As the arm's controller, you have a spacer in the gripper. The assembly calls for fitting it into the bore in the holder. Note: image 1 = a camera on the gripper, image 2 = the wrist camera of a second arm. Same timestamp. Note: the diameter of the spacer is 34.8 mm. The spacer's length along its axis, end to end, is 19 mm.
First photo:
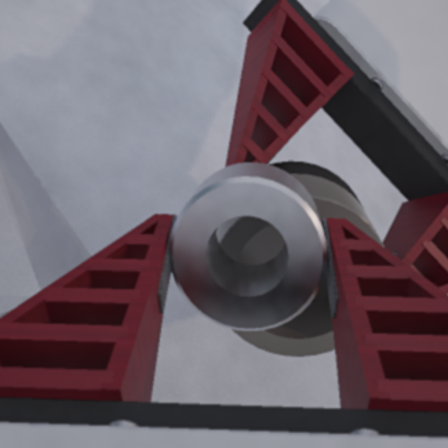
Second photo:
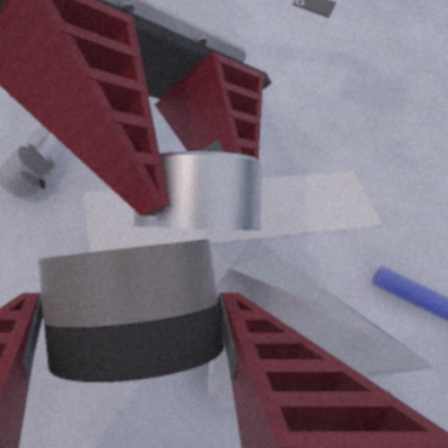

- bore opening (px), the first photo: x=300, y=280
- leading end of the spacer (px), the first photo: x=251, y=230
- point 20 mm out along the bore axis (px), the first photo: x=309, y=326
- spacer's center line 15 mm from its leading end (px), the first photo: x=248, y=250
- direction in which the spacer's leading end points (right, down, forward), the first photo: [0.07, -0.09, 0.99]
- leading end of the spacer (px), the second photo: x=195, y=228
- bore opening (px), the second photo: x=124, y=248
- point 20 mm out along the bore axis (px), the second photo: x=116, y=178
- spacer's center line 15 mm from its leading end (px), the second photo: x=197, y=175
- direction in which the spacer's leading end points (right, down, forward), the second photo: [-0.04, 1.00, -0.04]
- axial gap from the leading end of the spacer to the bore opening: 0.003 m
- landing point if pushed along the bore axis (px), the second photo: x=197, y=240
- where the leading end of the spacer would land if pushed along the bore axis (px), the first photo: x=251, y=224
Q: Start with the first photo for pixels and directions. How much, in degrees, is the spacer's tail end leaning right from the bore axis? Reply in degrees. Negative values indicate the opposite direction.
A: -2.7
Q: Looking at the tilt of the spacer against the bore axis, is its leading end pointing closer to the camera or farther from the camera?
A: farther
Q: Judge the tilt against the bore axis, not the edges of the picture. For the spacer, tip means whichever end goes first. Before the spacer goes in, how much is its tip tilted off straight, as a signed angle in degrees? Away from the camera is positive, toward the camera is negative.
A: +8.7°
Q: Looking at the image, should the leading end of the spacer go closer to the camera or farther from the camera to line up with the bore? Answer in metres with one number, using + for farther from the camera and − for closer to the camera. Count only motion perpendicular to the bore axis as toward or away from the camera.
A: 0.017
